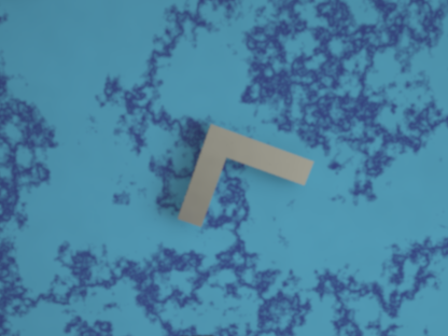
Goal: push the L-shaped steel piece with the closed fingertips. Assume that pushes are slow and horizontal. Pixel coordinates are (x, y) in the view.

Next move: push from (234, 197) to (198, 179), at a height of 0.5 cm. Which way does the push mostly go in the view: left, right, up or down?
left

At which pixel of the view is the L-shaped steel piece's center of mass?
(234, 168)

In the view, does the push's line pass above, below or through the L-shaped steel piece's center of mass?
Below it

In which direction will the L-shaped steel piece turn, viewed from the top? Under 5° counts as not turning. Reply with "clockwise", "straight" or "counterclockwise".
clockwise
